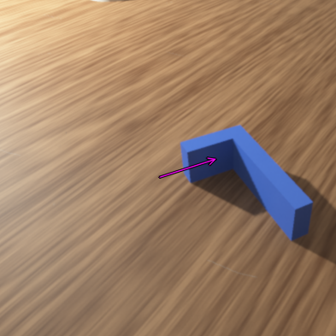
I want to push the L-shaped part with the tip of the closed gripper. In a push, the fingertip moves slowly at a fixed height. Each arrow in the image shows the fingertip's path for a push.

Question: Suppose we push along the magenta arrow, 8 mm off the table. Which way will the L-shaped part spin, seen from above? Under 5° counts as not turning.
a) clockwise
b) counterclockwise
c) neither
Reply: a
